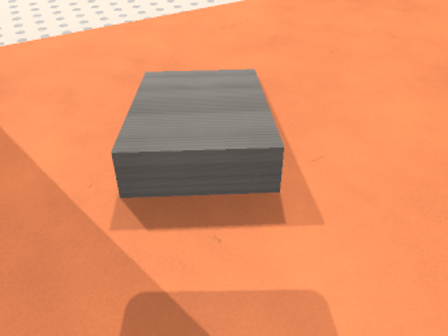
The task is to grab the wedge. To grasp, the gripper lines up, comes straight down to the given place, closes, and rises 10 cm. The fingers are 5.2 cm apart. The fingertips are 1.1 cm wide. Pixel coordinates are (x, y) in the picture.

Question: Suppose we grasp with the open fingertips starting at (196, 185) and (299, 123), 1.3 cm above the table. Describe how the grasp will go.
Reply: It slips out as the fingers close.
